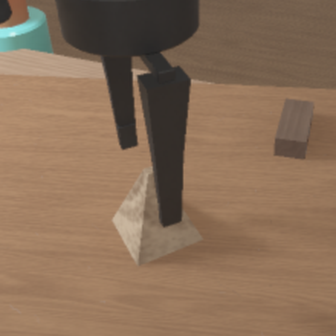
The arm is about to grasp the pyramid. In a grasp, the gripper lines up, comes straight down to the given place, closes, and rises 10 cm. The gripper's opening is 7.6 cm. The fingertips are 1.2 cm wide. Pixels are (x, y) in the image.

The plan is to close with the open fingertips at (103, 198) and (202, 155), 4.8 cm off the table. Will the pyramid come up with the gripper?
Yes
